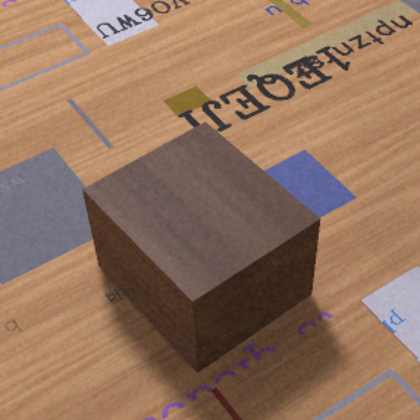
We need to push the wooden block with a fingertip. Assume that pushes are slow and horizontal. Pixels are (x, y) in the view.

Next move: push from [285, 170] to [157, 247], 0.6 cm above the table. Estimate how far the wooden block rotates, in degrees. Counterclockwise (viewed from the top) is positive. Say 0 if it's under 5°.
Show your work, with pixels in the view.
In the view, it goes mostly left.
The center of mass is at [201, 243]. Projected to the push's height, it's at [202, 263].
The push's line passes above the center of mass.
Pushing left, above the center of mass, turns it counterclockwise.
Answer: 49
